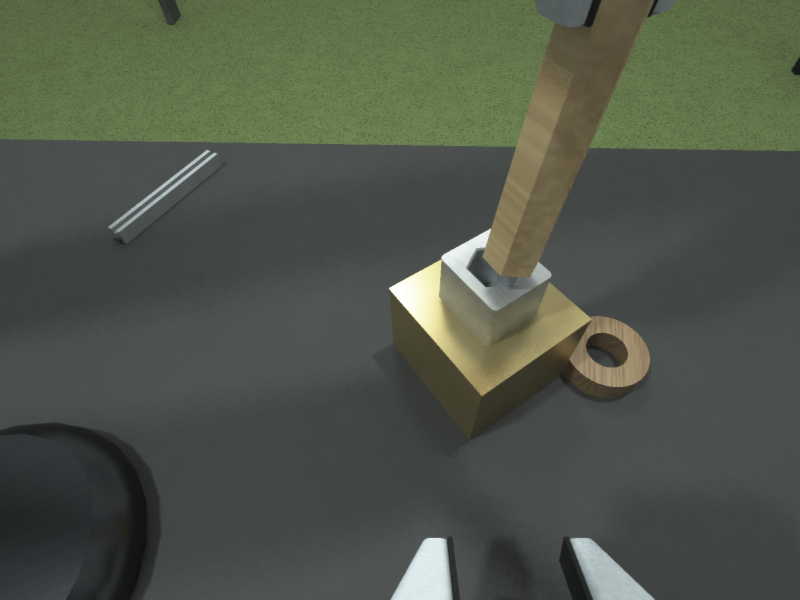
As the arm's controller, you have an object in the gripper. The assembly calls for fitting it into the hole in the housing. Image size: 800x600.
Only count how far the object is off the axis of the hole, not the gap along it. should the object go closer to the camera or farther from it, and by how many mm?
farther from the camera, 3.0 mm

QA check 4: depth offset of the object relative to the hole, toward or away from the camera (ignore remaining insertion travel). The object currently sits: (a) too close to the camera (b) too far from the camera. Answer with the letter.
a

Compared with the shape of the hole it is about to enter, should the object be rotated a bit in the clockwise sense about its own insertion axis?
No

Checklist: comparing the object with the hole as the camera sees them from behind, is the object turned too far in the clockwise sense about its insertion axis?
Yes

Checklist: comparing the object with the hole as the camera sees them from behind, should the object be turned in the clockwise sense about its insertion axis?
No

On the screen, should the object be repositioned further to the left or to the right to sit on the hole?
It should be repositioned further to the left.

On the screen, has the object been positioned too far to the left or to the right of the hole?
It has been positioned too far to the right.

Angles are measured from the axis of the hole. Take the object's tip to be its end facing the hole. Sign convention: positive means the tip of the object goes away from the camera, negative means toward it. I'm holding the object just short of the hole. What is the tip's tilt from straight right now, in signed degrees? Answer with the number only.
-6

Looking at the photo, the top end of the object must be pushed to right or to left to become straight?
left
